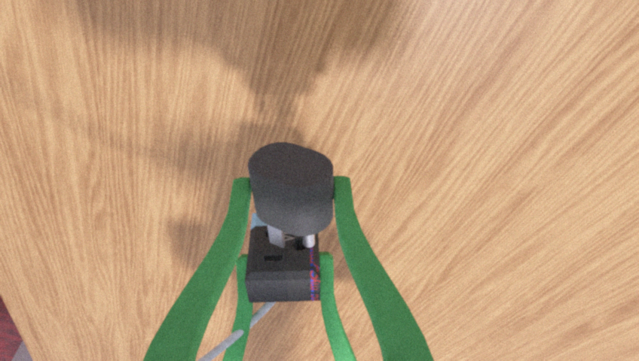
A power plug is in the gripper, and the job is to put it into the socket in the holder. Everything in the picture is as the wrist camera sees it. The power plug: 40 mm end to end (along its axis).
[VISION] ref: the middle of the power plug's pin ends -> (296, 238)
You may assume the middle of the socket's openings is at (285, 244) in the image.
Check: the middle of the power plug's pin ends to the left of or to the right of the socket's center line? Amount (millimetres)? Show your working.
Tip at (296, 238), socket at (285, 244)
Gap along the axis ≈ 4.2 mm
Pushed straight in, it lands at (296, 244)
Its miss has a component of 10.9 px to the right
Scale that way ≈ 2.41 px/mm
Offset = 10.9 / 2.41 = 4.5 mm
=> 4.5 mm right
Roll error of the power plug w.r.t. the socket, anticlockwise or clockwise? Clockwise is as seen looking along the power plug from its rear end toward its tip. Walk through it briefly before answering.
Across its tip, its midline runs from (279, 231) to (314, 245)
Matched to the socket, that would run from (276, 239) to (316, 237)
So it's rolled about 30° clockwise
=> clockwise
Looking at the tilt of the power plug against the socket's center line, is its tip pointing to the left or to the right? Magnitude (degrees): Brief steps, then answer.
Tip at (296, 238)
30 mm back along its center line: (291, 185)
If it were straight, that would be at (293, 184)
The difference has a component of 1.3 px to the left
At about 2.77 px/mm, that's 1.3 / 2.77 = 0.5 mm
Its rear end leans asin(0.5 / 30) = 1° that way, so its tip points to the right
=> 1 degree right
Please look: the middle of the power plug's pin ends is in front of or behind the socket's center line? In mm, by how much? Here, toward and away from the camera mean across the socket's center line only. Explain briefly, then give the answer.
Tip at (296, 238), socket at (285, 244)
Gap along the axis ≈ 4.2 mm
Pushed straight in, it lands at (296, 244)
Its miss has a component of 1.0 px toward the viewer
Scale that way ≈ 1.88 px/mm
Offset = 1.0 / 1.88 = 0.5 mm
=> 0.5 mm in front
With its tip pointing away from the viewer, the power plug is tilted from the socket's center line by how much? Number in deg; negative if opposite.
0
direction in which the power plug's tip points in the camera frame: [0.03, 0.74, 0.67]
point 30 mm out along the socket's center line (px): (281, 192)
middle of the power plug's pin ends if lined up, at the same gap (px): (285, 238)
